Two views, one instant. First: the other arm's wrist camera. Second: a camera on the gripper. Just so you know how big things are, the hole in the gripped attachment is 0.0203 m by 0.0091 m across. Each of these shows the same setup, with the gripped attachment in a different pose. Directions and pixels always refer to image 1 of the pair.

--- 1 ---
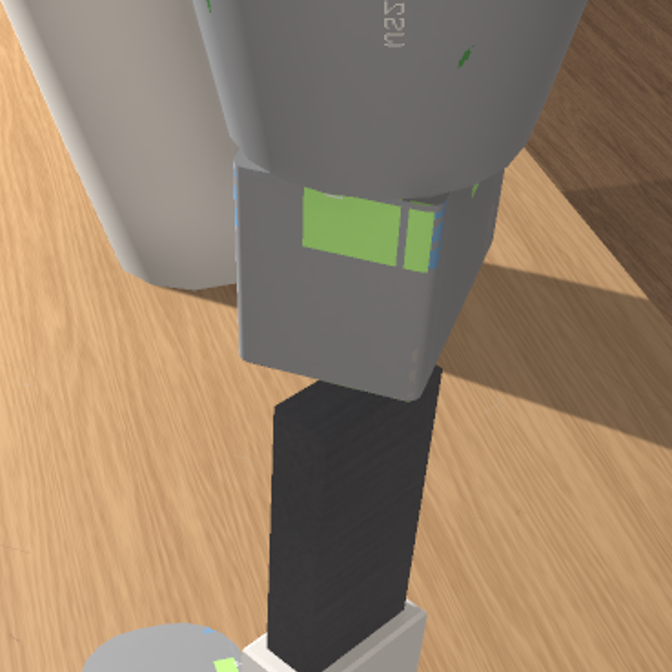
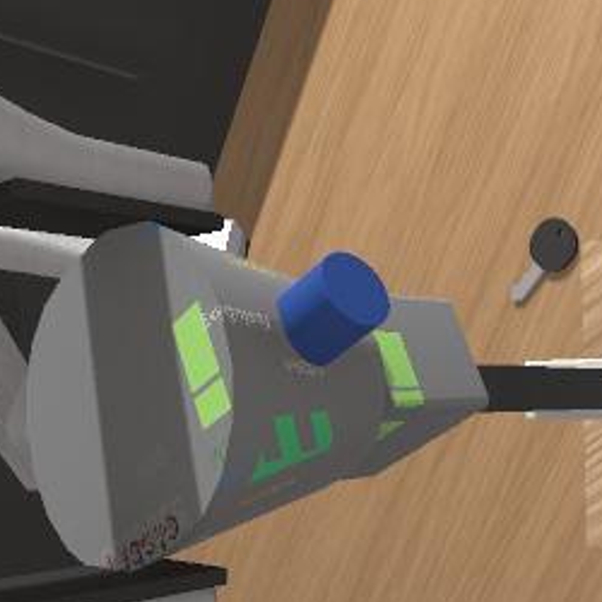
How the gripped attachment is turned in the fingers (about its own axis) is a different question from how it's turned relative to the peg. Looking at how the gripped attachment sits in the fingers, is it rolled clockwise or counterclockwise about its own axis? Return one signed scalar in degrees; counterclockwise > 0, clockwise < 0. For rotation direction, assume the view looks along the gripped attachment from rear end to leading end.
+25
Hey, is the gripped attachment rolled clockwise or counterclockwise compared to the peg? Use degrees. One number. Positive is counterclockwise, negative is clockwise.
+25
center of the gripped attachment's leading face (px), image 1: [371, 295]
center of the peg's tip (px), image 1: [359, 387]
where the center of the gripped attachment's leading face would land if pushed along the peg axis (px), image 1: [362, 387]
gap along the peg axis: 11.8 mm

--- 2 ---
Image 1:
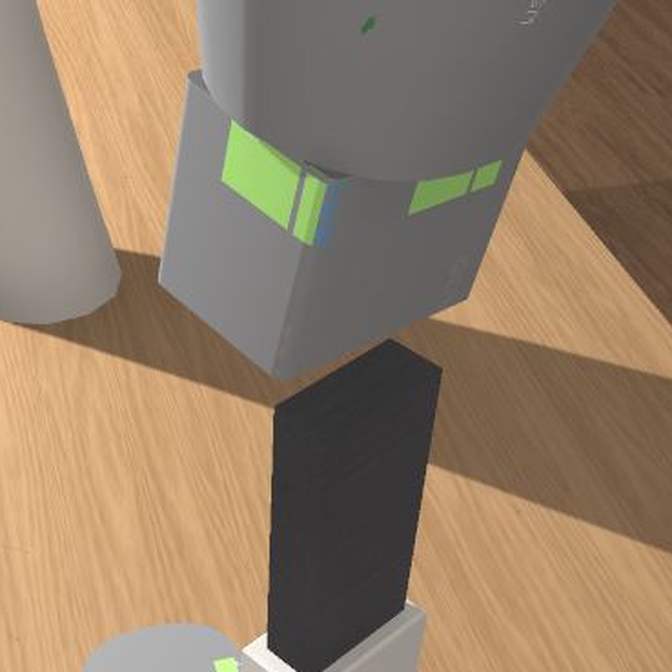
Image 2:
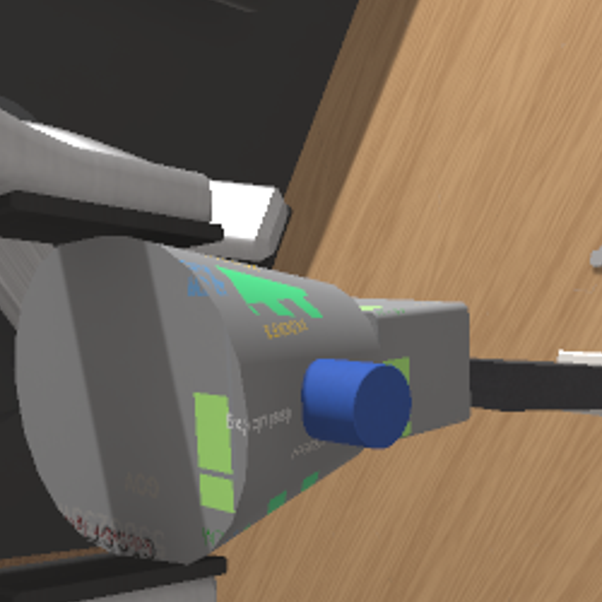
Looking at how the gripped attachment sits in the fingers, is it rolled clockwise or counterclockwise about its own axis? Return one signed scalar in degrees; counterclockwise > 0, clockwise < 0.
-6
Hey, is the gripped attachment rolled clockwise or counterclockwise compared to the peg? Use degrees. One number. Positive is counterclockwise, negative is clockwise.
0
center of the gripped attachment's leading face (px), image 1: [318, 290]
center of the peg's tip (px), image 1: [359, 387]
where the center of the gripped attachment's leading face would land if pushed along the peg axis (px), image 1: [312, 384]
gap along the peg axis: 12.2 mm

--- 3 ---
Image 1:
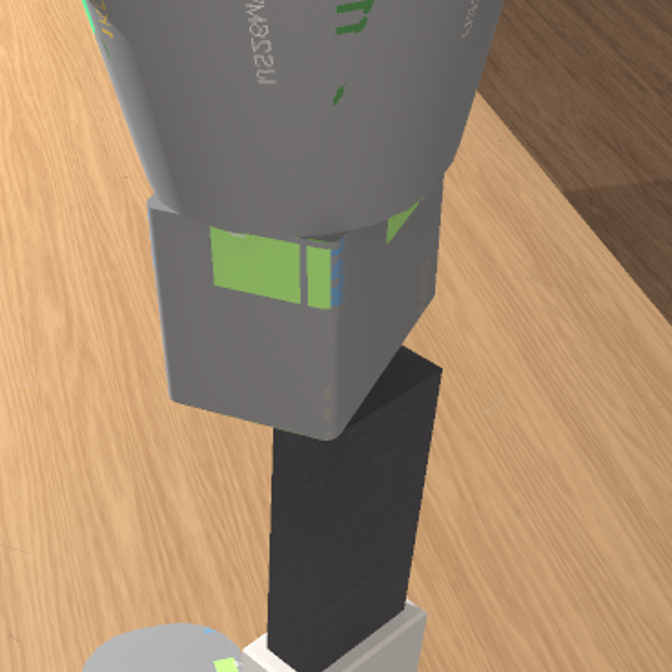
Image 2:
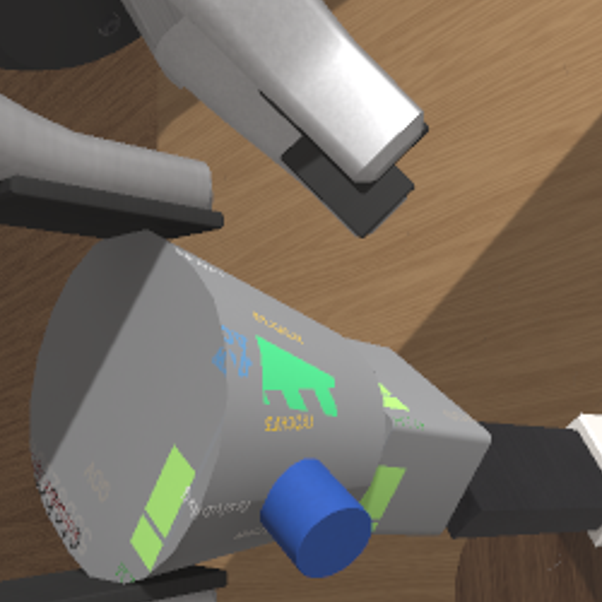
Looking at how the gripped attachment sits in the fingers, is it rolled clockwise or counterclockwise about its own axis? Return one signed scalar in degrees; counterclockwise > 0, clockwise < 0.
-31
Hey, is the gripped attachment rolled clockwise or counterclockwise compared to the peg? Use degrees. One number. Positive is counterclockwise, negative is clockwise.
+21
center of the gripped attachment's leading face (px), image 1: [307, 344]
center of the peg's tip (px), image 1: [359, 387]
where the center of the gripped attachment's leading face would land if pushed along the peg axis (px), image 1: [304, 394]
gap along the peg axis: 6.6 mm

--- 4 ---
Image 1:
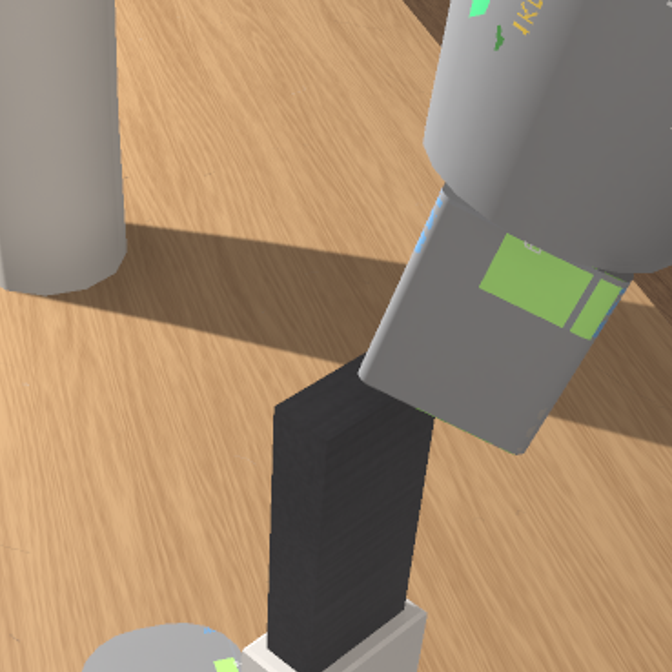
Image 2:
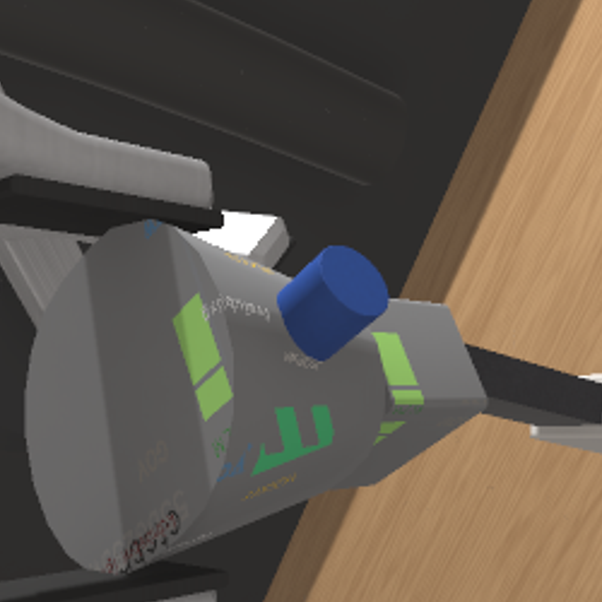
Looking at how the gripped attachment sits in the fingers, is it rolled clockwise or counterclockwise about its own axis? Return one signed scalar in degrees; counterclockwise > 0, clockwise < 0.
+27
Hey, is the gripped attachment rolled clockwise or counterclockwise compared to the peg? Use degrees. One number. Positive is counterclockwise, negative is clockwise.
+27
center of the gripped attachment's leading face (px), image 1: [465, 349]
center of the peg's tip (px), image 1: [359, 387]
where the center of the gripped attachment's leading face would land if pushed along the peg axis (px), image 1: [459, 384]
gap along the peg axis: 4.7 mm
